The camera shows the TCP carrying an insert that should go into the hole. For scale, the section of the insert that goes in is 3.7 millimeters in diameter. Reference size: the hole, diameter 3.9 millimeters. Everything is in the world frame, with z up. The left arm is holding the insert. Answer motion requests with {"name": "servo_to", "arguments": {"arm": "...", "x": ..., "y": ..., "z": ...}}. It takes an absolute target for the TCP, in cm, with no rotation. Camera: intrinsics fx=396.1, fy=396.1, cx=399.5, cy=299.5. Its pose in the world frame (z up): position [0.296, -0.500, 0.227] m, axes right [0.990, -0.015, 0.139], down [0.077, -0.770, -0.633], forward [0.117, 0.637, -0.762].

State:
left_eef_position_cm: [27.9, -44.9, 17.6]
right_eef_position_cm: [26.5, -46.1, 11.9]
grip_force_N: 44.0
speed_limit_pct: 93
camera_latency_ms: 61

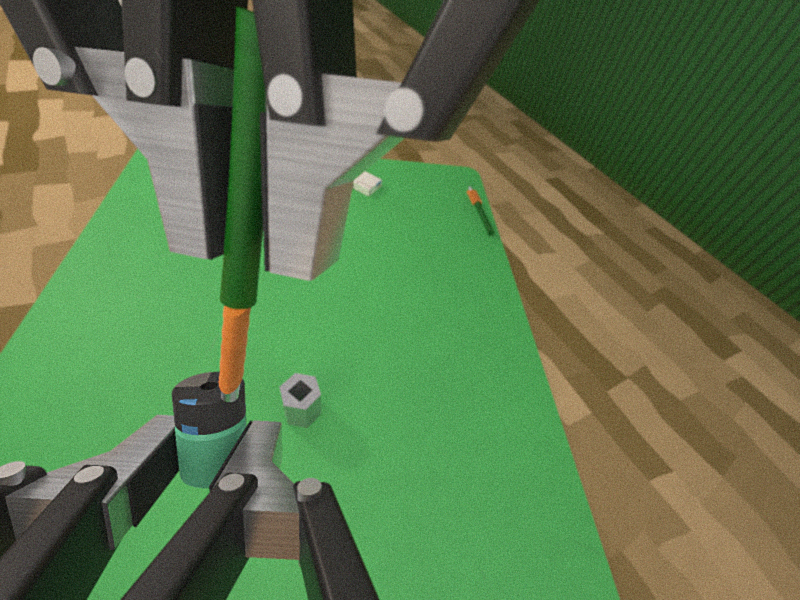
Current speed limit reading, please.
93%
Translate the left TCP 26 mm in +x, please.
{"name": "servo_to", "arguments": {"arm": "left", "x": 30.5, "y": -44.9, "z": 17.6}}
